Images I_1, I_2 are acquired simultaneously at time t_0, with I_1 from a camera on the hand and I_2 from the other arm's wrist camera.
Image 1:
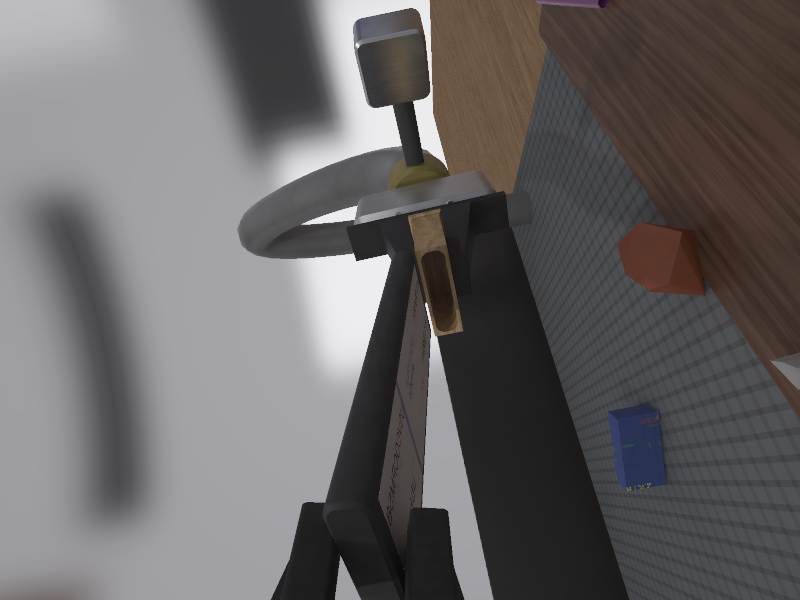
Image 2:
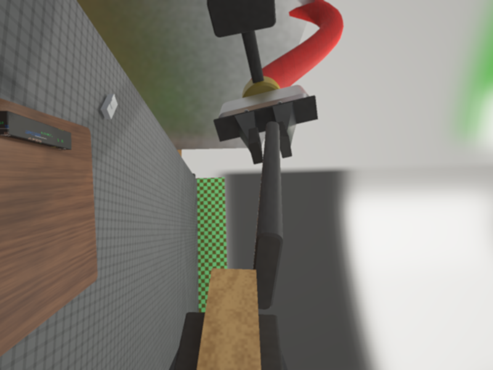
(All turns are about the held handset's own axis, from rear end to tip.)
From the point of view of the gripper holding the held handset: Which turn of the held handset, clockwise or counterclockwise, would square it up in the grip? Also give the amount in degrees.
Clockwise, 17°
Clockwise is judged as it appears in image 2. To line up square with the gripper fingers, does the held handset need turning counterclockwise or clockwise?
Counterclockwise
